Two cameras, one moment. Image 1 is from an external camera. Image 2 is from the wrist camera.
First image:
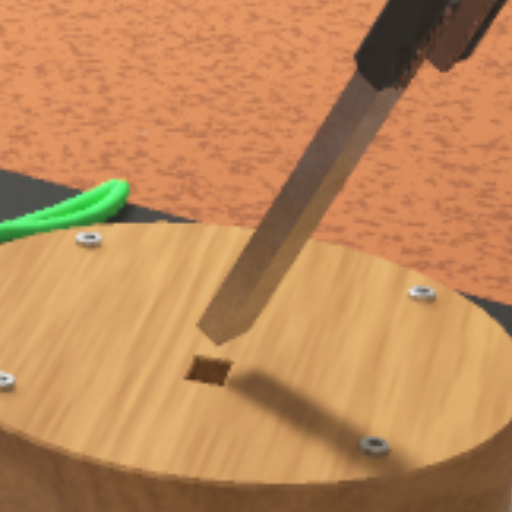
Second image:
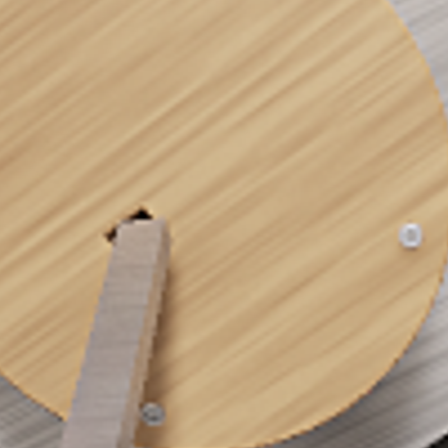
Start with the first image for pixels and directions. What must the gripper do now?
Tilt the gripped part's tail end 19.6 deg left and 18.8 deg away from the camera, pivoting on its tip. Roll it 27.7 deg counterclockwise, as seen from its tail end. Move the gripped part 1.3 mm left and 3.5 mm toward the camera. Then slide it straight in.
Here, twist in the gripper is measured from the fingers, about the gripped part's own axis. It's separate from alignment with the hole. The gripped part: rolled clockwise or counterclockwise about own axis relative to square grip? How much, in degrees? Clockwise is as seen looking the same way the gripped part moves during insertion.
2.2 deg counterclockwise
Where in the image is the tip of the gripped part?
(222, 327)
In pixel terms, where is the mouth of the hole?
(209, 370)
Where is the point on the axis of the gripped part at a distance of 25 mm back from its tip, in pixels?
(292, 218)
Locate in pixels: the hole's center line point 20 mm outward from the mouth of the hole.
(222, 251)
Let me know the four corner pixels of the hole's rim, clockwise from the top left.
(197, 355), (232, 361), (222, 385), (186, 378)
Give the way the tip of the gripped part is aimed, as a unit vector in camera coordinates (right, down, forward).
[-0.37, 0.63, 0.68]
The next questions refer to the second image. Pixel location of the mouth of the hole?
(133, 235)
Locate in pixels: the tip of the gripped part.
(146, 231)
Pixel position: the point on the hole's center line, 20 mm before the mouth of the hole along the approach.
(109, 250)
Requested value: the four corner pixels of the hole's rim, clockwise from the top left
(103, 236), (142, 208), (162, 234), (124, 262)
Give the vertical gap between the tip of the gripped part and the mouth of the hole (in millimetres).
5.9
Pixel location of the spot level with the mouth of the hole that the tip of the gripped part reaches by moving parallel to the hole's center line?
(152, 227)
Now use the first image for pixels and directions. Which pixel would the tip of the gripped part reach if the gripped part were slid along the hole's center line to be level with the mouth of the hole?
(219, 361)
